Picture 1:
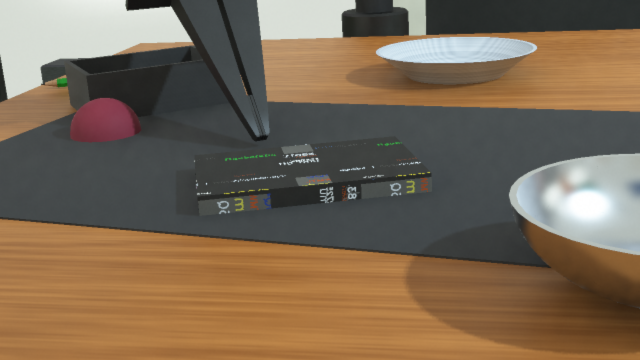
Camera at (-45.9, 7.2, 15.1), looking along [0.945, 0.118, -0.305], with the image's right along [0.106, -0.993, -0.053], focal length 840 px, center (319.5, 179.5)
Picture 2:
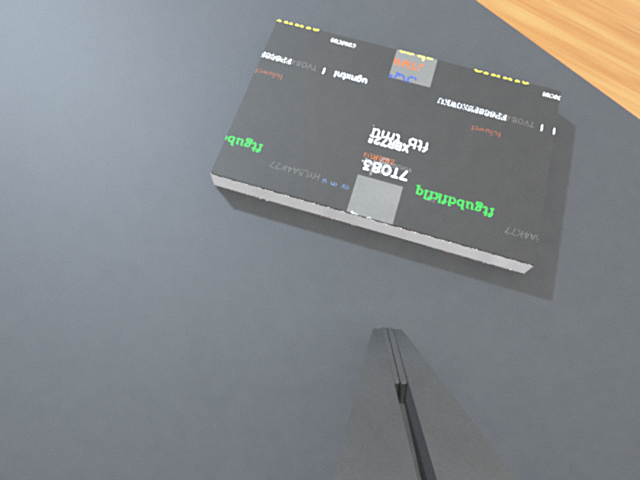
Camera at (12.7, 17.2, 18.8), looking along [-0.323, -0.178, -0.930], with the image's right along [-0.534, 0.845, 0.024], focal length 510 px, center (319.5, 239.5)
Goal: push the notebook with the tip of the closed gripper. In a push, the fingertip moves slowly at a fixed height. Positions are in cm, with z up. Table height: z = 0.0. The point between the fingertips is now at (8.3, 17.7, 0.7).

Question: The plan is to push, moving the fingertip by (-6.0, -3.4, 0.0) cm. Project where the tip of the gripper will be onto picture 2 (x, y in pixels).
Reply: (385, 166)

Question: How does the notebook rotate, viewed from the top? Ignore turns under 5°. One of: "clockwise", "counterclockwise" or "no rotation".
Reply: no rotation
